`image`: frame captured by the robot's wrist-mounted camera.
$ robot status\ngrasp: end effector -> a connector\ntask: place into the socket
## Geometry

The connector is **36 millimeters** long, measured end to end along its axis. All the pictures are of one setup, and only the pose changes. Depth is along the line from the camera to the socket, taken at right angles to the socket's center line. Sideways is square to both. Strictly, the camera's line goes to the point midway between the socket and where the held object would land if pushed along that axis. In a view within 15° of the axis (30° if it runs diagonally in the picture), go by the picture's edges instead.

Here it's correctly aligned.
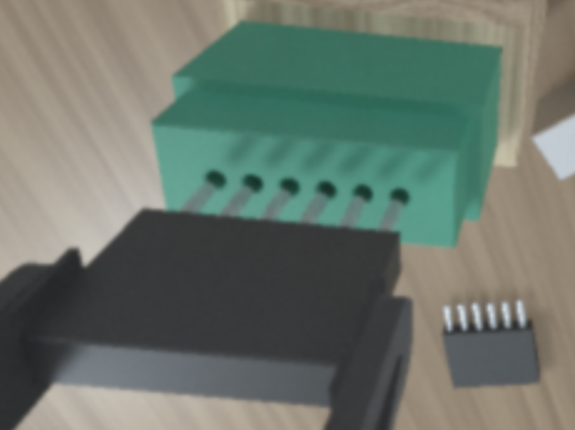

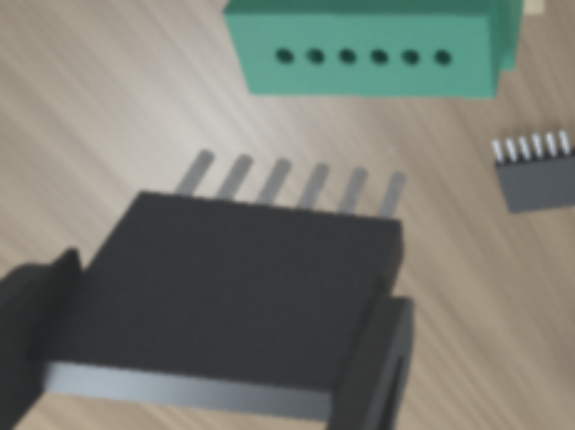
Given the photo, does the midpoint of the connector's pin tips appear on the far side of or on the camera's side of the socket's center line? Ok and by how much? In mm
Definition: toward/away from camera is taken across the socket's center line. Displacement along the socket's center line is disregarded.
camera's side, 0.7 mm
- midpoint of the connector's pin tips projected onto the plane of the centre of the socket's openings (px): [353, 48]

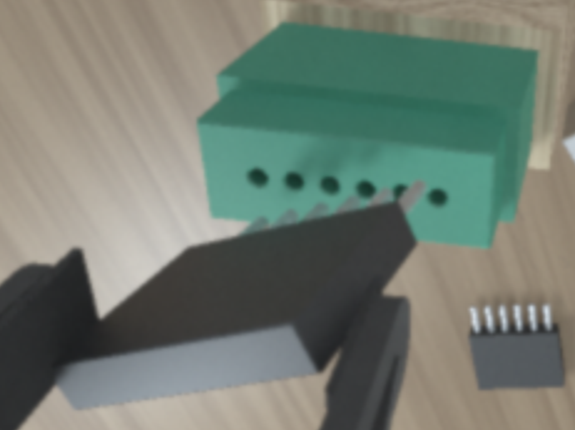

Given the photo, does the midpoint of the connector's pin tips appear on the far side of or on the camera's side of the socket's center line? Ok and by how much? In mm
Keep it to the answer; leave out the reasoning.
far side, 0.2 mm
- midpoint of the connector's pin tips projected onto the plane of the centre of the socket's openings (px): [348, 189]
